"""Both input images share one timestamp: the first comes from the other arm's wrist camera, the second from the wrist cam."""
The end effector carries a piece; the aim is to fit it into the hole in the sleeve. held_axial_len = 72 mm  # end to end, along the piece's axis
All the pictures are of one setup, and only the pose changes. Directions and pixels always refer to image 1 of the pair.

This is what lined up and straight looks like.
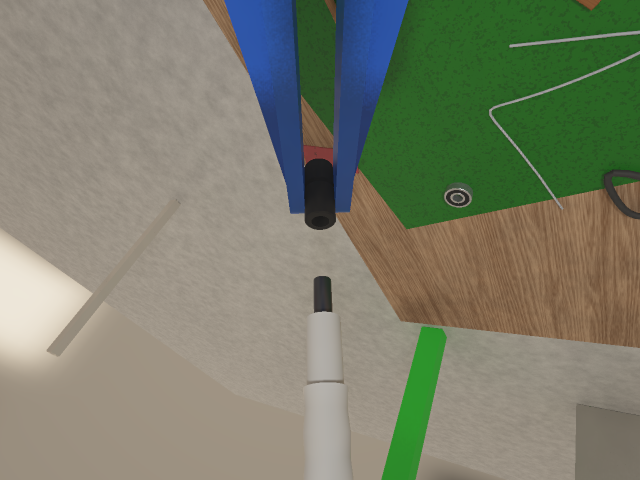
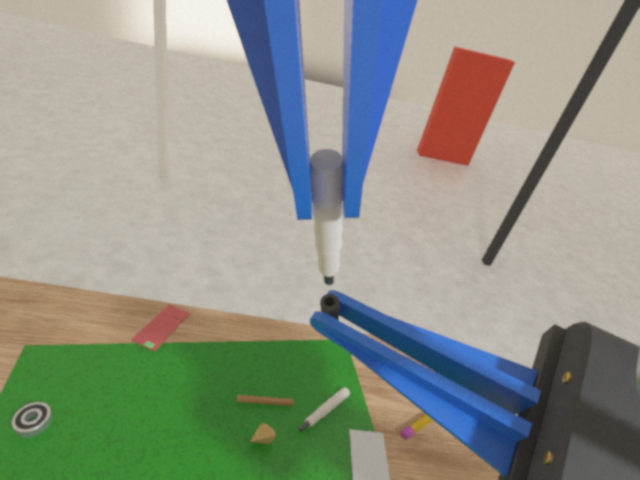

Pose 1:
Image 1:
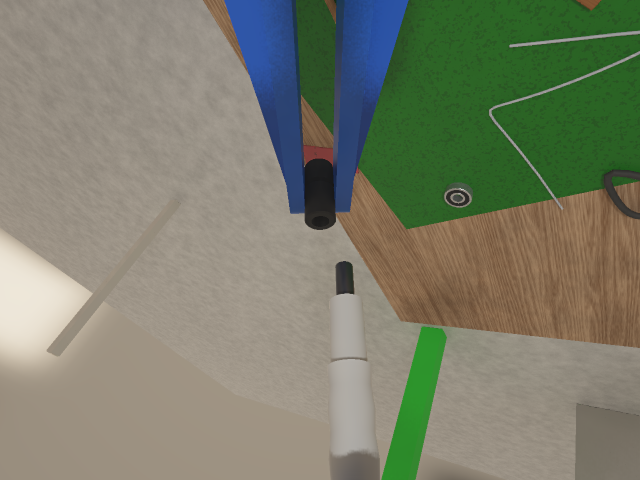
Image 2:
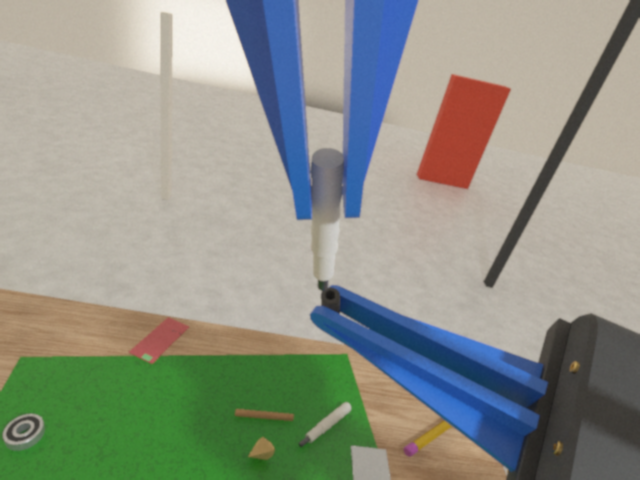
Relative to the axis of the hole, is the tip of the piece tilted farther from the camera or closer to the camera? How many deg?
Farther, 3°
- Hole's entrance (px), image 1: (320, 221)
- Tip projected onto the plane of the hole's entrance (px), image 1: (340, 221)
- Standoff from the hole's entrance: 16 mm

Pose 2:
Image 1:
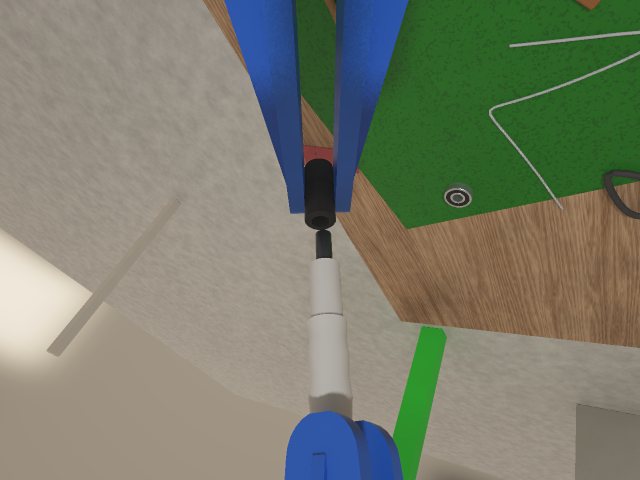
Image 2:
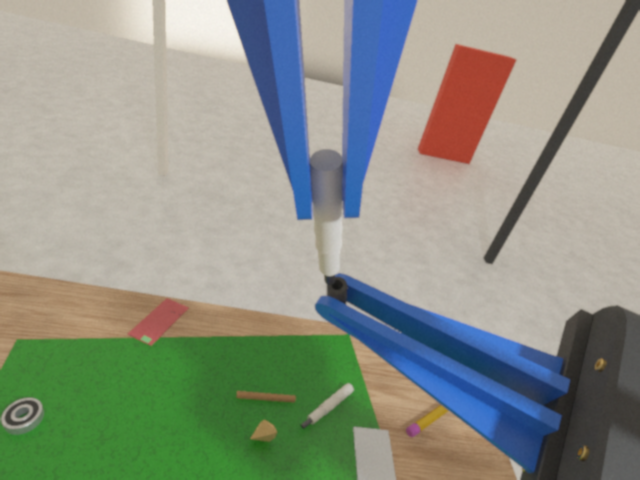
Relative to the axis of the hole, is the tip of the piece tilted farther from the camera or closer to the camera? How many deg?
0°
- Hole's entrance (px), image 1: (320, 221)
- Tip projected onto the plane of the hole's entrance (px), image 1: (323, 227)
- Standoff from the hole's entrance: 2 mm

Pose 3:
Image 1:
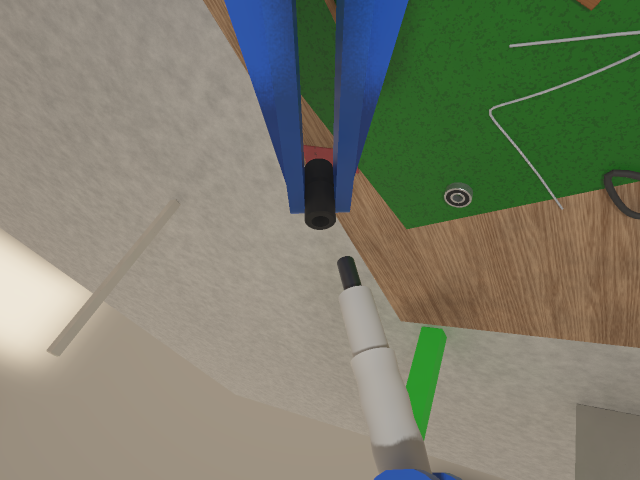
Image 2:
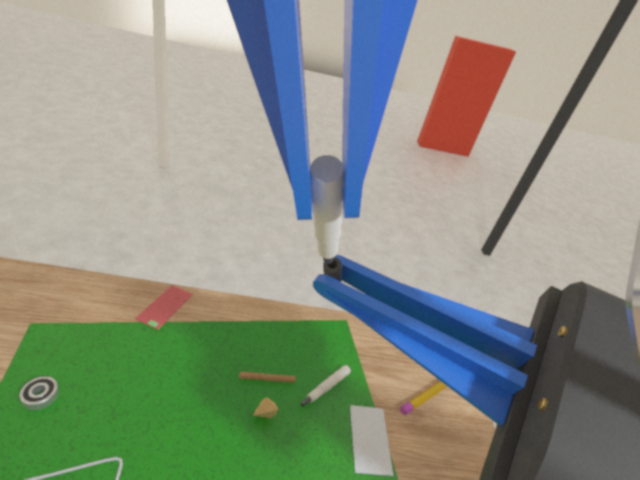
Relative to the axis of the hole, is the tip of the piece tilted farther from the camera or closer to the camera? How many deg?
Farther, 6°
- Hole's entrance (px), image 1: (320, 221)
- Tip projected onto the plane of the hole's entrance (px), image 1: (342, 217)
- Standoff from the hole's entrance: 15 mm

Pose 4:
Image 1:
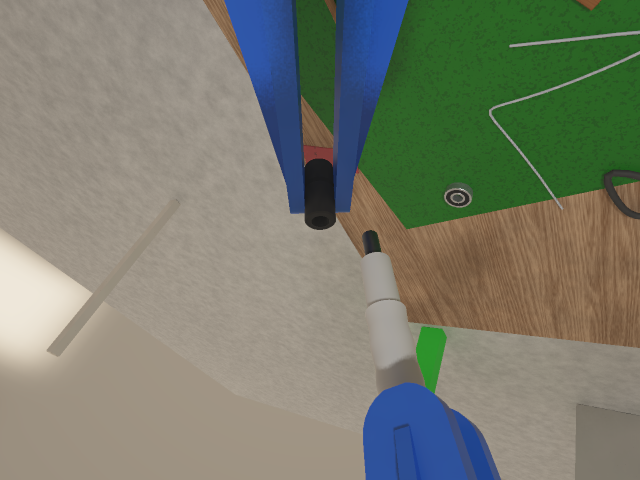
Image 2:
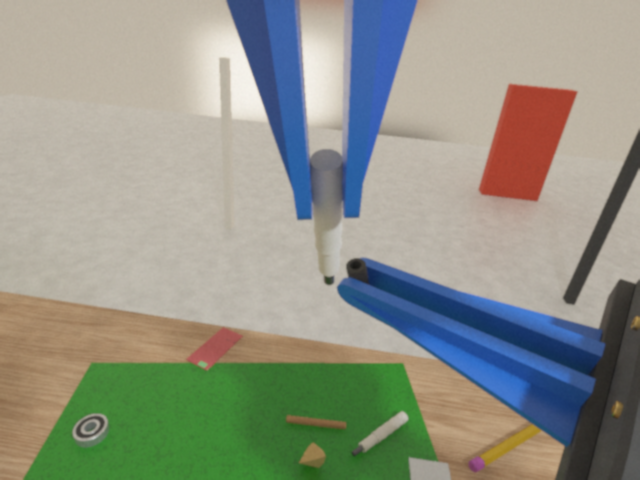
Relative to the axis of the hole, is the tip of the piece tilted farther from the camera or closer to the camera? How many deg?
Farther, 12°
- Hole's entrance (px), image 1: (320, 221)
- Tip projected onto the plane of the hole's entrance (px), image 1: (368, 228)
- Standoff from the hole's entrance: 3 mm
